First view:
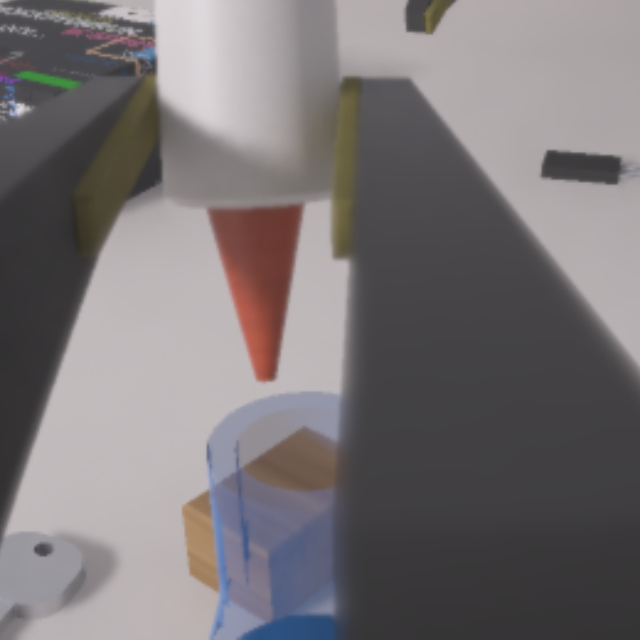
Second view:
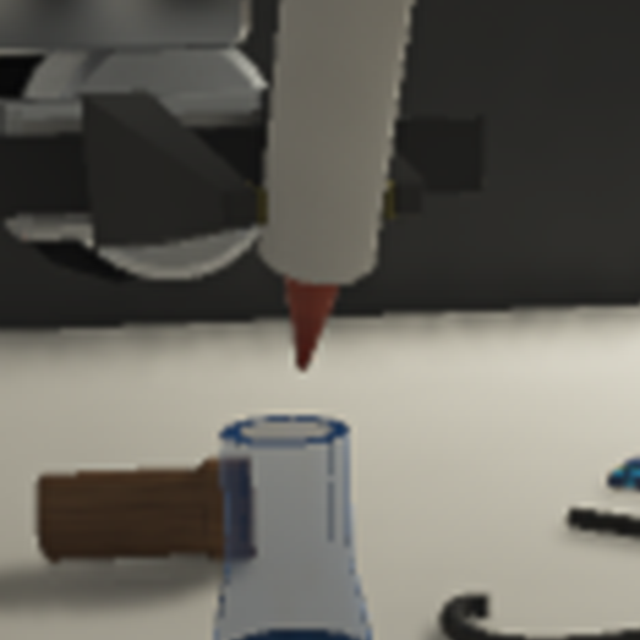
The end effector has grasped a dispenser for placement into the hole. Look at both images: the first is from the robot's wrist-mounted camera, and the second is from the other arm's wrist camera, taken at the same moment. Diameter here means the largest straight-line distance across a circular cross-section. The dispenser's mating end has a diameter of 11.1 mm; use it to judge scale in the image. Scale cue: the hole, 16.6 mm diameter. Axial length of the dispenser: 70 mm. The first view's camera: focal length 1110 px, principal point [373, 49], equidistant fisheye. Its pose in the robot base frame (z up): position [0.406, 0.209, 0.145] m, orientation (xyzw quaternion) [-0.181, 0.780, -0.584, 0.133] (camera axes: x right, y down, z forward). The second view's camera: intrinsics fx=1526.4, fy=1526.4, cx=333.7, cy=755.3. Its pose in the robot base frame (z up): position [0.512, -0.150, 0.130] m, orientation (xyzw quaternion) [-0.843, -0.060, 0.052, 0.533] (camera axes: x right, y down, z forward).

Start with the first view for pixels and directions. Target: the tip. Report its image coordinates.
[266, 379]
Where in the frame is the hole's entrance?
[306, 446]
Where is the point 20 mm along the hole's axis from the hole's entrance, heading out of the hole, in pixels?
[302, 299]
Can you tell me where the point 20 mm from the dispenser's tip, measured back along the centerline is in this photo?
[255, 201]
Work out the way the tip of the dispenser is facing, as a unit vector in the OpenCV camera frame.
[0.05, 1.00, -0.04]
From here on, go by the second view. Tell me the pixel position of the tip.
[302, 367]
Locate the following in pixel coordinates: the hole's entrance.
[284, 430]
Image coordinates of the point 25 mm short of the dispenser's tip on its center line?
[318, 232]
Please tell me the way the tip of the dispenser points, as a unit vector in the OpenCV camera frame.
[-0.12, 0.73, 0.67]
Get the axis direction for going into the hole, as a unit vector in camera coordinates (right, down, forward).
[0.02, 0.90, 0.43]
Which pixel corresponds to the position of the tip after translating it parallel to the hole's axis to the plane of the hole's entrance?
[304, 426]
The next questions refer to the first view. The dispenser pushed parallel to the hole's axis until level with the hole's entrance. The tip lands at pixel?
[270, 454]
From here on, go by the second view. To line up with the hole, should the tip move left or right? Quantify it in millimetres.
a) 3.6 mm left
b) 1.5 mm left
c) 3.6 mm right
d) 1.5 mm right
a
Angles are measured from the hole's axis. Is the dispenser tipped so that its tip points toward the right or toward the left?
Its tip points toward the left.
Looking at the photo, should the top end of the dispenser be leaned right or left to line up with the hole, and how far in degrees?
Left, 8°
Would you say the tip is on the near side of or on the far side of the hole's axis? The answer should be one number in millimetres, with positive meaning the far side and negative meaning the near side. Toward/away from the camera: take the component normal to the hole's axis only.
+2.6
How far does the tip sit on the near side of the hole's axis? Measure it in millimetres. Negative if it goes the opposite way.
-2.6
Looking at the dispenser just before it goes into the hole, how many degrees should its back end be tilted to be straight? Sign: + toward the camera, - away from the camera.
-18°
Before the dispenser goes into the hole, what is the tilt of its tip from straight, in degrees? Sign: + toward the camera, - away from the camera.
-18°
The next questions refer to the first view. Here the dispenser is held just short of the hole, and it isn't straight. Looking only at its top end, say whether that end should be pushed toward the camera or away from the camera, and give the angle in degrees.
Toward the camera, 19°
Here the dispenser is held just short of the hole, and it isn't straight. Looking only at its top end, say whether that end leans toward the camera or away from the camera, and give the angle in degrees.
Away from the camera, 19°
